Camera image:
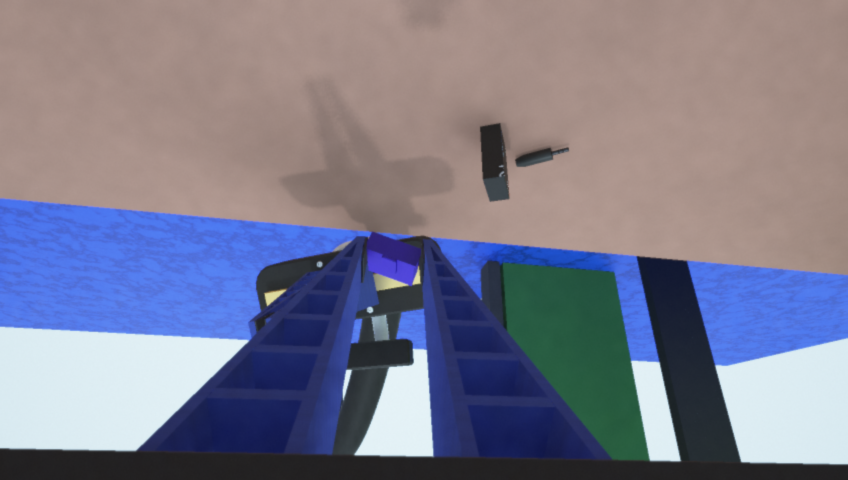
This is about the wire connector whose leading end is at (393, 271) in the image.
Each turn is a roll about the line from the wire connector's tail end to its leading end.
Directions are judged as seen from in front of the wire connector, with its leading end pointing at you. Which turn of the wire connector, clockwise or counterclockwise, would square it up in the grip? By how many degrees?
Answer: clockwise, 19°
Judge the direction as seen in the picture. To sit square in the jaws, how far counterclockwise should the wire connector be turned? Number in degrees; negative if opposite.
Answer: 19
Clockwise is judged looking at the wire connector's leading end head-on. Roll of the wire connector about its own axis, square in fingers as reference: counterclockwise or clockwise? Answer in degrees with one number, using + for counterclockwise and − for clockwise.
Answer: 19
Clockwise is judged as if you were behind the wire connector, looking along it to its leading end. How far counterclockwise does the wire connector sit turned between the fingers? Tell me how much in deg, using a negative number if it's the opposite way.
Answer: -19
